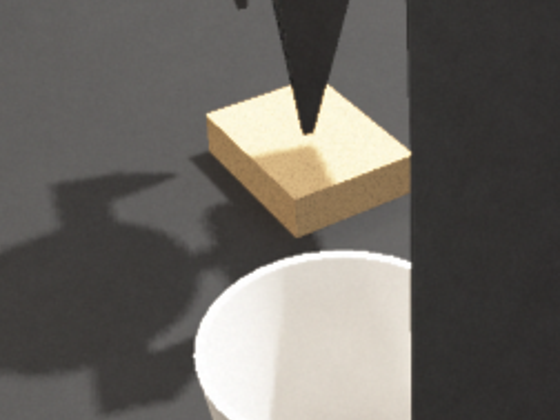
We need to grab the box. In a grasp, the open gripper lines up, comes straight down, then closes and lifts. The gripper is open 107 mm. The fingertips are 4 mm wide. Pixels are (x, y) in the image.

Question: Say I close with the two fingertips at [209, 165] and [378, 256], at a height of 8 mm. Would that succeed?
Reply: No.
